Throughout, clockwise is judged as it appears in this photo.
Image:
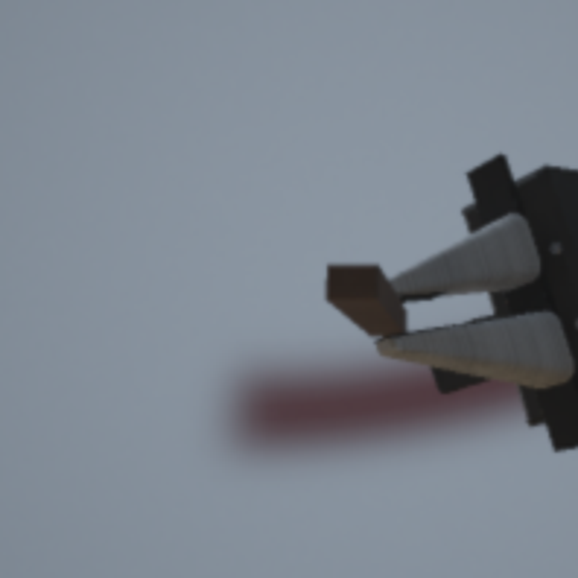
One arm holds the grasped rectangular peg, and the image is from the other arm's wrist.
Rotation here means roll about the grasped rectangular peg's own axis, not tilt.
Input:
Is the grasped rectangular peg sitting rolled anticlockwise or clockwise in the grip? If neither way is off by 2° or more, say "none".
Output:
Clockwise
